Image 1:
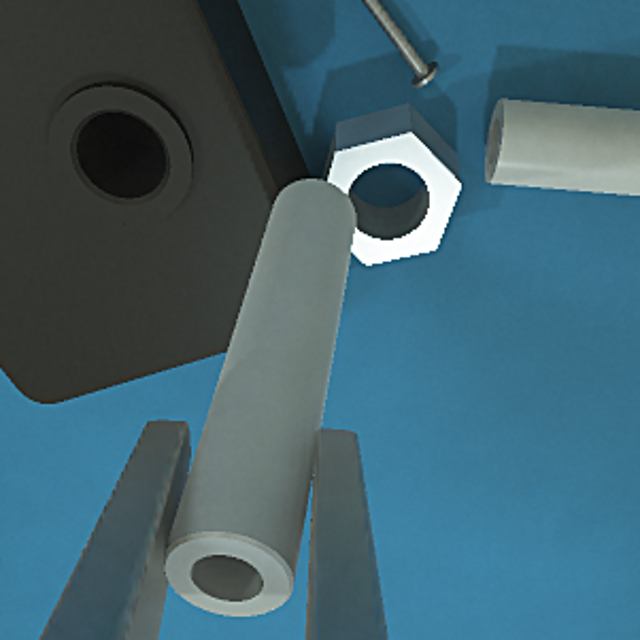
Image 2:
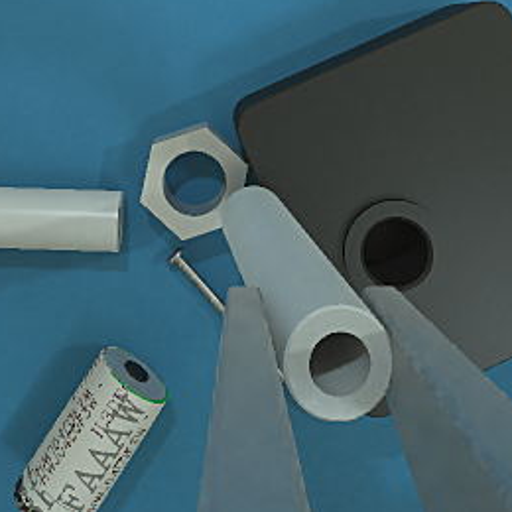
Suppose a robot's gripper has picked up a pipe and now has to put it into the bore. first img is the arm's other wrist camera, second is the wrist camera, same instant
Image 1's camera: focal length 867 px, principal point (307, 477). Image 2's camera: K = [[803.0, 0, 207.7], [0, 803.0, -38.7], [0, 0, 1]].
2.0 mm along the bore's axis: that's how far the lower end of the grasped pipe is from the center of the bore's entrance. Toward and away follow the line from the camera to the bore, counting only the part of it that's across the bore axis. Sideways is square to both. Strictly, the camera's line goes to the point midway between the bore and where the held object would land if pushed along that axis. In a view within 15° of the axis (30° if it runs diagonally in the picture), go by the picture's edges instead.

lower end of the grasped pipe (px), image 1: (314, 219)
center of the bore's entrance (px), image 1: (120, 159)
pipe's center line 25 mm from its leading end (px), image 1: (299, 279)
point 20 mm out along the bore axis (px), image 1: (101, 204)
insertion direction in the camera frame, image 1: [0.04, -0.71, 0.70]
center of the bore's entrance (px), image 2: (396, 254)
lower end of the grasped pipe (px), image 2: (253, 219)
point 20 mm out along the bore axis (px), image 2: (414, 274)
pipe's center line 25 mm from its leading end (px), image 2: (266, 241)
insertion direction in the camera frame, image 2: [0.00, 0.08, 1.00]
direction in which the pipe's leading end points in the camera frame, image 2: [-0.09, 0.08, 0.99]
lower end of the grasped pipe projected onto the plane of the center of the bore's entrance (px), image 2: (252, 217)
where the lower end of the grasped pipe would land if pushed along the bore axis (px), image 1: (314, 214)
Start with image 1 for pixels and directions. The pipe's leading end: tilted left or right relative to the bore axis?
right
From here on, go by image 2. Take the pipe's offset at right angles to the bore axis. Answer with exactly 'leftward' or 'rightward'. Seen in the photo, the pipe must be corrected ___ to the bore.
rightward
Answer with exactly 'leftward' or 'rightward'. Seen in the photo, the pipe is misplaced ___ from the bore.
leftward
